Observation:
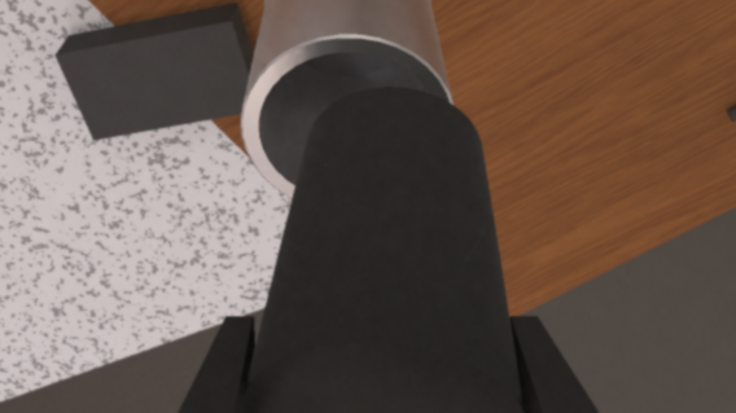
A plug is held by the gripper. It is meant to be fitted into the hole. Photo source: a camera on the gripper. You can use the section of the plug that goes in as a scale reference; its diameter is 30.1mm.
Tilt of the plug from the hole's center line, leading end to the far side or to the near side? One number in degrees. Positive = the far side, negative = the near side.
-7
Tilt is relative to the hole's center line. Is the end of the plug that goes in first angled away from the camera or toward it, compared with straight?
toward
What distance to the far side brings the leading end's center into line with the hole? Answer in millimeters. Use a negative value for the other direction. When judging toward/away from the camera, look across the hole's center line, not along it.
1
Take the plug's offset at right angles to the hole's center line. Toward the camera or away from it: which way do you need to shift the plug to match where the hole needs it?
Away
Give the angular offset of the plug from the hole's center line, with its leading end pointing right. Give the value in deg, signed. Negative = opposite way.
5
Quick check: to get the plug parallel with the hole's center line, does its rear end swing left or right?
right
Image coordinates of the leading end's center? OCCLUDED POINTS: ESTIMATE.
[393, 155]
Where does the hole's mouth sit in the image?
[348, 130]
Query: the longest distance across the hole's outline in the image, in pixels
179 px
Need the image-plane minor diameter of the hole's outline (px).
147 px
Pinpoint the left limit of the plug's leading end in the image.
[306, 153]
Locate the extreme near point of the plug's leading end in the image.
[391, 86]
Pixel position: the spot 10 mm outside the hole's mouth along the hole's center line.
[348, 166]
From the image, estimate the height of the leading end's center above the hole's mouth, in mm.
9 mm
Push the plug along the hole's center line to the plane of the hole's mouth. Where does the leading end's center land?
[390, 122]
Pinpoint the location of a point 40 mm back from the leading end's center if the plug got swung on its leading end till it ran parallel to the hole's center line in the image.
[413, 371]
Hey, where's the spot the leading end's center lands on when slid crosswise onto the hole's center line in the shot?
[348, 163]
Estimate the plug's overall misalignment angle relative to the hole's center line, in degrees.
9 degrees
